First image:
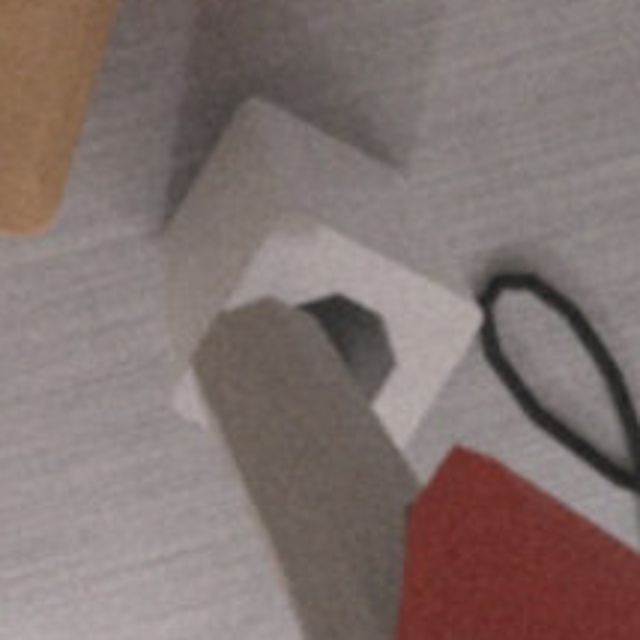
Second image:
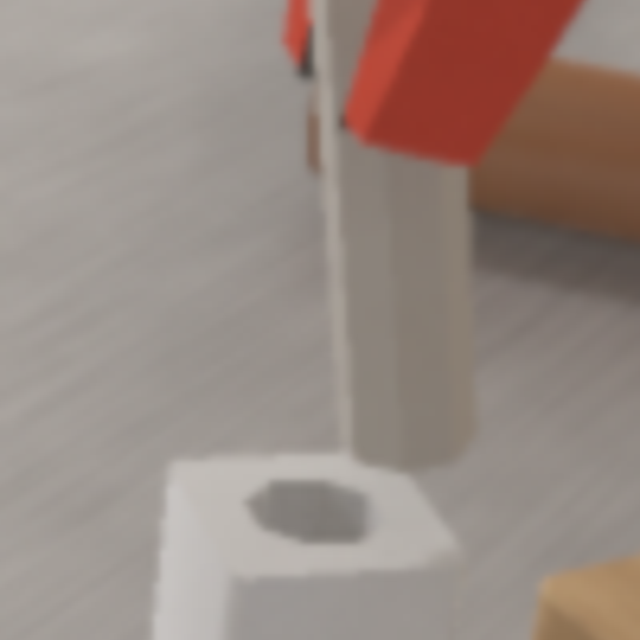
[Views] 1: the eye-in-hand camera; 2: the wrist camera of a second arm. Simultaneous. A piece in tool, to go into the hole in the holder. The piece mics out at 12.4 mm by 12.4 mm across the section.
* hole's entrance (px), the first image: (328, 358)
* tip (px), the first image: (257, 361)
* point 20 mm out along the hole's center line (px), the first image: (363, 470)
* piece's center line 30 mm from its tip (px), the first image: (370, 572)
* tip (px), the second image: (407, 437)
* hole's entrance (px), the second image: (315, 511)
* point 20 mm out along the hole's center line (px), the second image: (338, 323)
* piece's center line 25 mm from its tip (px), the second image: (396, 206)
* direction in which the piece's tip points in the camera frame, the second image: [0.09, 0.90, 0.43]
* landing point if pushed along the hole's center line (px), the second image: (398, 504)
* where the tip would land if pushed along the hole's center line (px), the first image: (249, 324)
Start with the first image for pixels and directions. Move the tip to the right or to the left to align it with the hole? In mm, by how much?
right, 6.6 mm
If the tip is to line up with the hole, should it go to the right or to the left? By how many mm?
right, 6.6 mm
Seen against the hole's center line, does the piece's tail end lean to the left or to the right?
right
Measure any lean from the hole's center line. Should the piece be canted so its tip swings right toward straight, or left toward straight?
Right
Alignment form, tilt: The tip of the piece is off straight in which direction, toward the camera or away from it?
The tip is off straight by 6° toward the camera.
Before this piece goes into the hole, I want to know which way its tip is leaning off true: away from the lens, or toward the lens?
Toward the lens
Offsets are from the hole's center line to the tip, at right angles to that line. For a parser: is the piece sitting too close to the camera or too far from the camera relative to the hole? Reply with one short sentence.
It is too close to the camera.
